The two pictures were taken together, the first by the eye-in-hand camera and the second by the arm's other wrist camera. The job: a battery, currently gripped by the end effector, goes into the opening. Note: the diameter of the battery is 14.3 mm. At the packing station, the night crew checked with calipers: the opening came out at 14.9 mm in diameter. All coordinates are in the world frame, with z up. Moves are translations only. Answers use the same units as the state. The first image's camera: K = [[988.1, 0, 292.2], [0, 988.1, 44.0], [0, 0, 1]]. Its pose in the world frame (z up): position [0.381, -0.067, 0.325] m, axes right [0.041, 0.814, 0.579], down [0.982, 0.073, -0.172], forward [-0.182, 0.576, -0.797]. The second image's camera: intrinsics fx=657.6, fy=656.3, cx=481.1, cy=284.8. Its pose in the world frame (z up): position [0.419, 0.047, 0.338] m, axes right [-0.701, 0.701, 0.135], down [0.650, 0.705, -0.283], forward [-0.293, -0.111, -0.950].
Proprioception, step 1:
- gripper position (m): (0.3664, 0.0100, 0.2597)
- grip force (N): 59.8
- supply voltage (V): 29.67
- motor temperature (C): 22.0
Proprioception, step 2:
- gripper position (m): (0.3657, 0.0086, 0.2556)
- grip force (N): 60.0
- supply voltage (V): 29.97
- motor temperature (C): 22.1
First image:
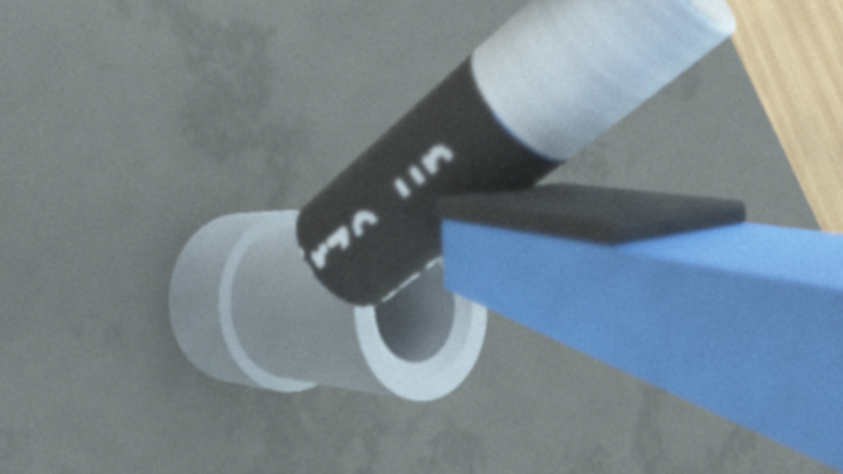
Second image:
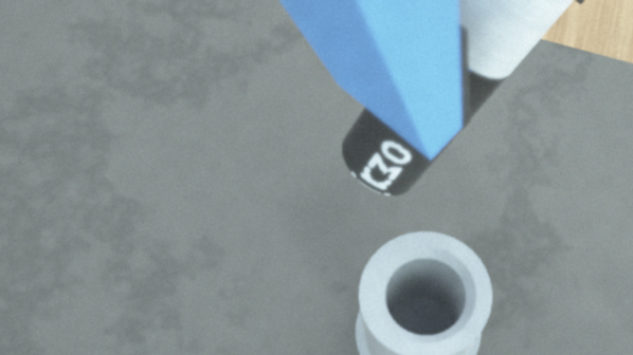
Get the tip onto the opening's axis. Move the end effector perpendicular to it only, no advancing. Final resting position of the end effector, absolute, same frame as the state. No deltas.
(0.3738, 0.0299, 0.2556)

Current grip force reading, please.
60.0 N
